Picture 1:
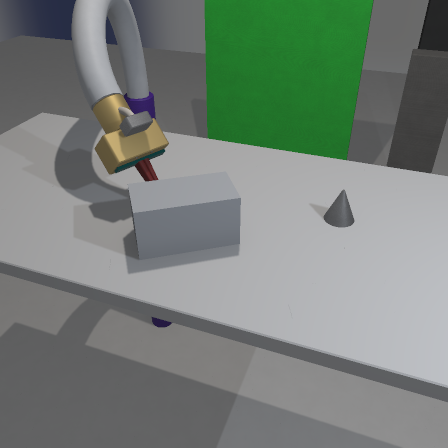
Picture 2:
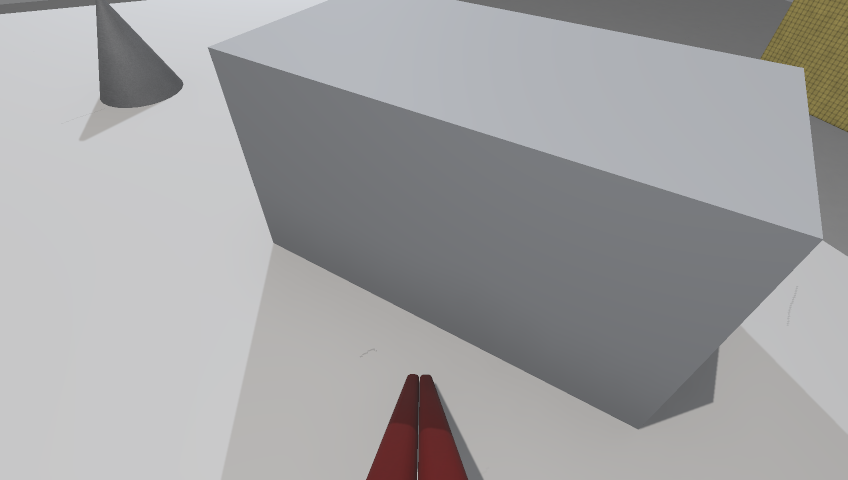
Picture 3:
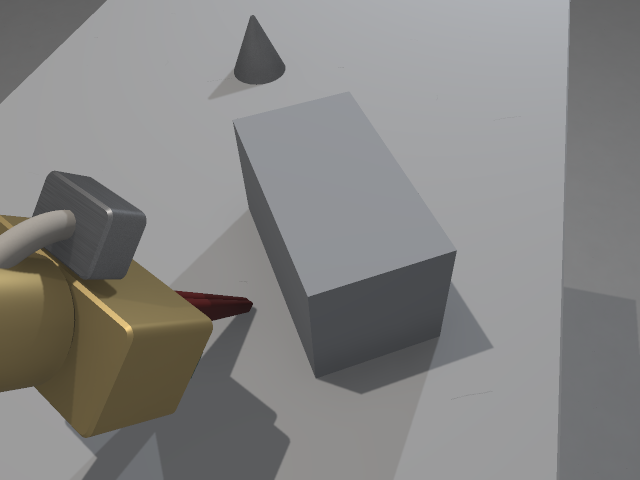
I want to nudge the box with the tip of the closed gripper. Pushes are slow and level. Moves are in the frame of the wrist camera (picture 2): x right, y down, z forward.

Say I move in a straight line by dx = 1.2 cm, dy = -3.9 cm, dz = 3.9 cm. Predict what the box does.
It slides, and turns clockwise by about 5° (seen from above).

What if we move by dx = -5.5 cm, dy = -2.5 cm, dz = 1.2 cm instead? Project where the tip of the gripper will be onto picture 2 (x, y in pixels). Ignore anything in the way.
(279, 310)
